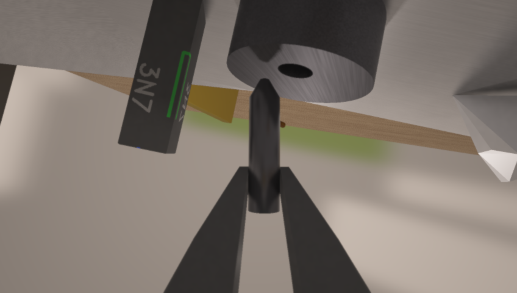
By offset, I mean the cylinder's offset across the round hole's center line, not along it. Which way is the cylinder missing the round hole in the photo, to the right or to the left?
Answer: It's missing it to the left.
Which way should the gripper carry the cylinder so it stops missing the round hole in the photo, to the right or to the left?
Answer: It should carry it to the right.
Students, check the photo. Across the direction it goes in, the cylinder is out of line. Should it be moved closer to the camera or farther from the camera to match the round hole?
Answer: Closer
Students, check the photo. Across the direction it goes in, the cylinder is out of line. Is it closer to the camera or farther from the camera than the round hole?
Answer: Farther
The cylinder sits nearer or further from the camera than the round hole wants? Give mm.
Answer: Further, 4.8 mm.
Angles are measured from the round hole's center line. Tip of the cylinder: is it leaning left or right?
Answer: Left.
